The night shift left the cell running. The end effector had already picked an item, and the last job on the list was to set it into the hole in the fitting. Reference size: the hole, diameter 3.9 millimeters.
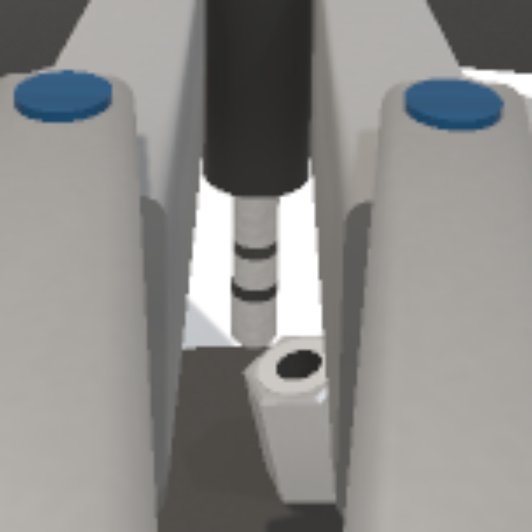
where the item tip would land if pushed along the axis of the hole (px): (271, 412)
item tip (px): (253, 338)

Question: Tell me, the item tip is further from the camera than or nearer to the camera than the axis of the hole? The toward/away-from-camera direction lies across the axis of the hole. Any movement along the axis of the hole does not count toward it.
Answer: nearer
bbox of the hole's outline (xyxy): [275, 350, 321, 380]

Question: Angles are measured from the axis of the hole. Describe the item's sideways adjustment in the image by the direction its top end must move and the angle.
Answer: Left, 13°
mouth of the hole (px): (298, 365)

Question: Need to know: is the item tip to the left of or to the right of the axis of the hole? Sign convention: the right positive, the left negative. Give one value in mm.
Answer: -3.0

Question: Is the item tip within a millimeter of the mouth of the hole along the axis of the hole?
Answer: no
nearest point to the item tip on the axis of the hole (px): (282, 293)
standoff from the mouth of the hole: 6.6 mm
